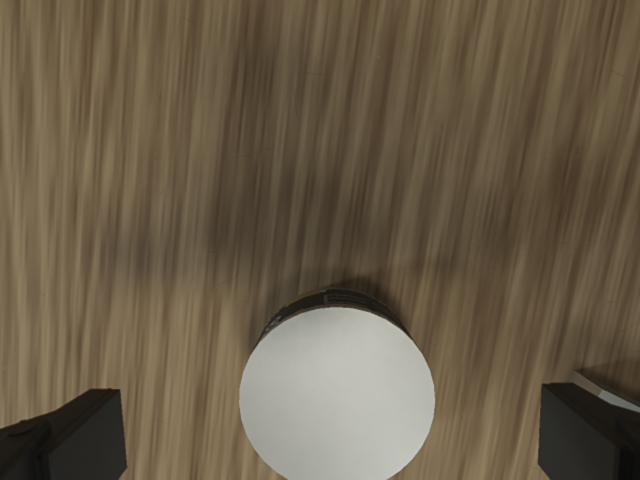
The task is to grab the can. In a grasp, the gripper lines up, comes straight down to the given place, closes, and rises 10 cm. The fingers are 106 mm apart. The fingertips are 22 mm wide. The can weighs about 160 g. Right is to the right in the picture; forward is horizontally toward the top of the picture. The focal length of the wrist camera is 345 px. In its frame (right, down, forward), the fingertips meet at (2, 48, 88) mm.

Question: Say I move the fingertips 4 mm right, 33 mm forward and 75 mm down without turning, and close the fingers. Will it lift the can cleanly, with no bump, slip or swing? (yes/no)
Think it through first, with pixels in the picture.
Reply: Open fingertips: (222, 255) and (451, 251)
Their height above the table: 18 mm
Way in: clear.
Between the pads: nothing. They close 9 mm to the side of it.
Answer: no

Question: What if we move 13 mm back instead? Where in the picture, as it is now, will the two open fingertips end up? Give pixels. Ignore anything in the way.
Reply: (128, 475) and (534, 472)

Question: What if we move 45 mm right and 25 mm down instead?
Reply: (303, 379) and (629, 375)

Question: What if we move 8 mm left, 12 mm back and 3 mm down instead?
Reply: (104, 463) and (499, 460)

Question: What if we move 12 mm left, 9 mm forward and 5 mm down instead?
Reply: (88, 383) and (482, 378)

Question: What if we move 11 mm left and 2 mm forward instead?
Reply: (83, 421) and (495, 416)

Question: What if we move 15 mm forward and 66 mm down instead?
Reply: (208, 300) and (448, 296)
